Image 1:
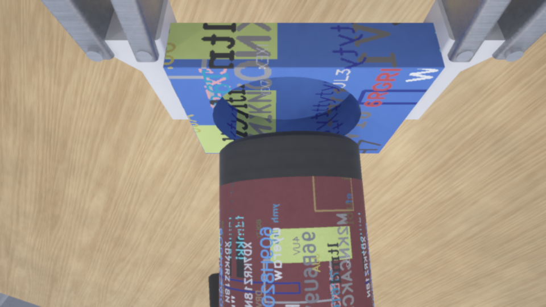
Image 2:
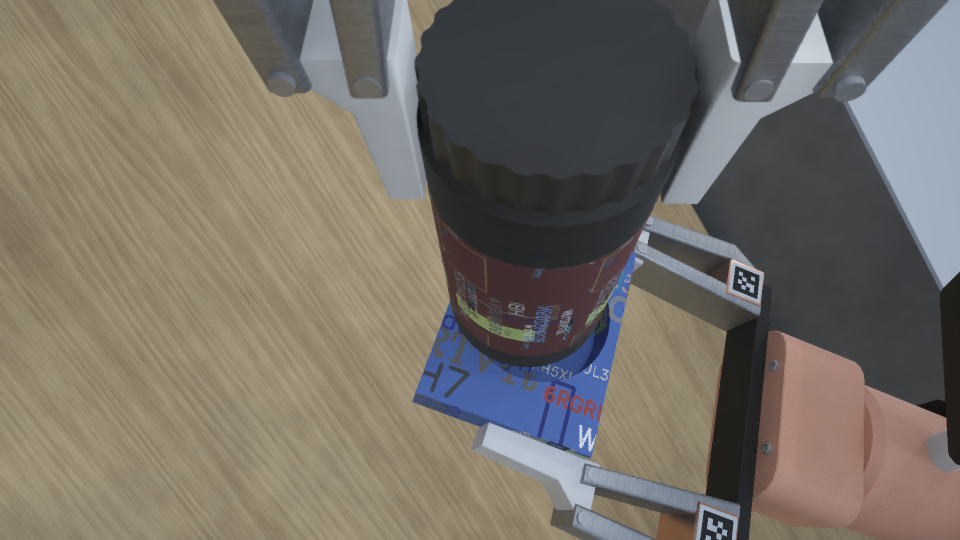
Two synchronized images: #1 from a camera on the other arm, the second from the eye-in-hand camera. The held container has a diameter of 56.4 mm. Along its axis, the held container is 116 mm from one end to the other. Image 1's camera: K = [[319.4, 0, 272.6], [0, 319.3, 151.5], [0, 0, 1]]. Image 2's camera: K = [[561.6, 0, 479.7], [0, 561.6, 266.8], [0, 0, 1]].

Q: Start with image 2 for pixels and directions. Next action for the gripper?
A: Swing the held container's back end 11° right, pivoting on its leading end. Move the held container 7 mm right and 1 mm down in the image. Then guide it straight in.
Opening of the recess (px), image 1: (286, 121)
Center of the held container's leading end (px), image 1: (288, 148)
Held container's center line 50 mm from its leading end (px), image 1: (294, 276)
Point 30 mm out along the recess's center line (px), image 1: (287, 193)
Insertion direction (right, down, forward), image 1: [0.00, -0.92, 0.40]
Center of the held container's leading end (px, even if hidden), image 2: (525, 295)
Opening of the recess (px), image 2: (538, 307)
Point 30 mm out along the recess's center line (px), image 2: (561, 278)
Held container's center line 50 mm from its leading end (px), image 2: (533, 231)
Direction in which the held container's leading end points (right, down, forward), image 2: [0.02, 0.43, 0.90]
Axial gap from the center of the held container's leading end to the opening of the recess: 9 mm
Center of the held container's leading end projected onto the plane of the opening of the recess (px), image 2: (520, 303)
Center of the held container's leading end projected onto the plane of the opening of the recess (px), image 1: (288, 129)

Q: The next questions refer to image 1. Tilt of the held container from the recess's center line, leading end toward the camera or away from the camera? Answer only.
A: Toward

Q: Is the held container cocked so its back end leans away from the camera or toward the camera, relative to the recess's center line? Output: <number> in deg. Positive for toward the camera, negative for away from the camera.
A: -11

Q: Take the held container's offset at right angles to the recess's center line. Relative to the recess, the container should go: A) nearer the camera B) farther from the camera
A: A

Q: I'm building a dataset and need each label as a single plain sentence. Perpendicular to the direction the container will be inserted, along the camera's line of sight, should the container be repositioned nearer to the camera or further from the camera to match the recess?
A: It should be repositioned nearer to the camera.
